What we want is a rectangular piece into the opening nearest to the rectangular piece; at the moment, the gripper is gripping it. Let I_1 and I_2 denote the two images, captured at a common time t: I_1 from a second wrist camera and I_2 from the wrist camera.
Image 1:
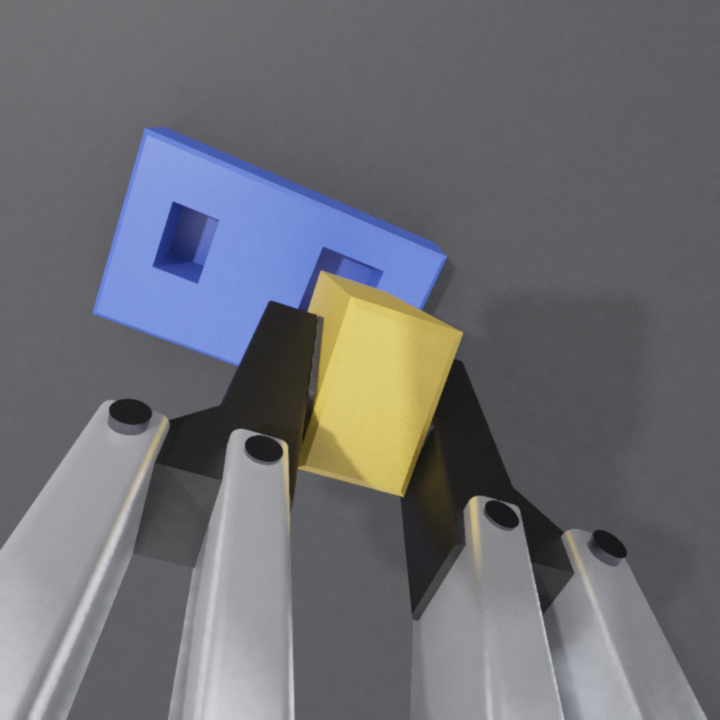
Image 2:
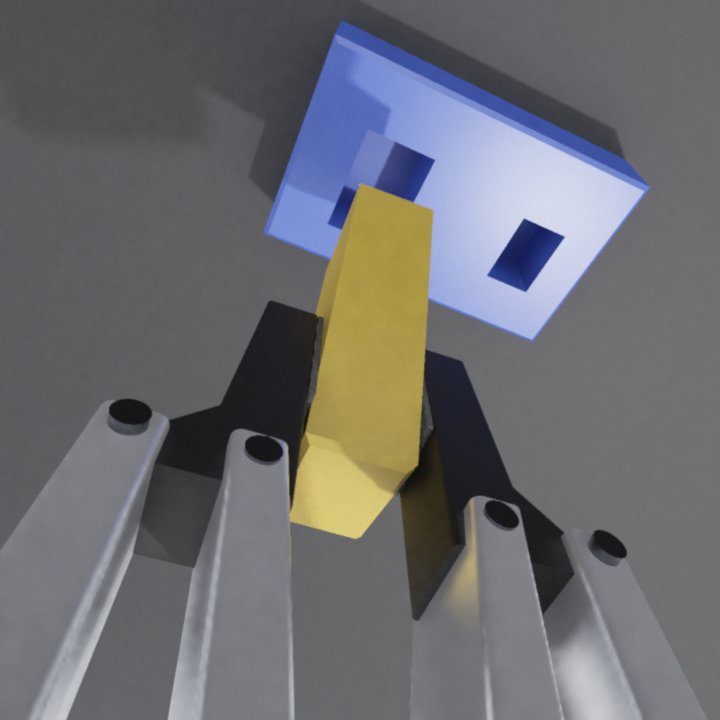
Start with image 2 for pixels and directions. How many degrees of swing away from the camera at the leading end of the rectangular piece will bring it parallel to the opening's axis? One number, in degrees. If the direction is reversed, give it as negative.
10

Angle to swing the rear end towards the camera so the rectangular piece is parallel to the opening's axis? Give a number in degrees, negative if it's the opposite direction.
10

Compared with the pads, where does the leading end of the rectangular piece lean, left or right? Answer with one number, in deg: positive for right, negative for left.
1

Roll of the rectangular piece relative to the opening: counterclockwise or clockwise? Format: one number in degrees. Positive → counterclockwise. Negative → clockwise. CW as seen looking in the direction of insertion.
4

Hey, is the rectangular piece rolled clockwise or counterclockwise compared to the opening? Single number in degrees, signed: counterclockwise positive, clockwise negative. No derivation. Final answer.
4

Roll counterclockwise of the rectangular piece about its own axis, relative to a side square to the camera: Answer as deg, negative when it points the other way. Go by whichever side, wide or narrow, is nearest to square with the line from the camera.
-12

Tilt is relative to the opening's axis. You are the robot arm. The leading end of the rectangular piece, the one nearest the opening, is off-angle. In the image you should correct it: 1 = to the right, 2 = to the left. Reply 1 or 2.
2
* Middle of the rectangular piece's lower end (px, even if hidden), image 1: [336, 330]
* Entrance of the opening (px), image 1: [335, 302]
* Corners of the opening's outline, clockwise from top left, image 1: [323, 246], [384, 271], [346, 355], [287, 332]
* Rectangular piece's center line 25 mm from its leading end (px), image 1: [347, 347]
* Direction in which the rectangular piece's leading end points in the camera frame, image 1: [-0.12, -0.20, 0.97]
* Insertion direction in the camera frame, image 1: [-0.05, -0.37, 0.93]
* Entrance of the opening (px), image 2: [379, 193]
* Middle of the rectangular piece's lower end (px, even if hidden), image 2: [377, 239]
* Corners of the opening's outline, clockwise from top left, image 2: [368, 129], [435, 160], [389, 249], [327, 223]
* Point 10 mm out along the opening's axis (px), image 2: [378, 208]
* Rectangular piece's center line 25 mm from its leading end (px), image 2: [365, 310]
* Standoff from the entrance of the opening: 26.9 mm
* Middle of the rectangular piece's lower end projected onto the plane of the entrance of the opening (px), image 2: [379, 195]
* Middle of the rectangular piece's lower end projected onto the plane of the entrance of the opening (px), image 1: [334, 300]

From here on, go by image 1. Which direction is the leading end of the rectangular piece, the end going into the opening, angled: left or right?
left
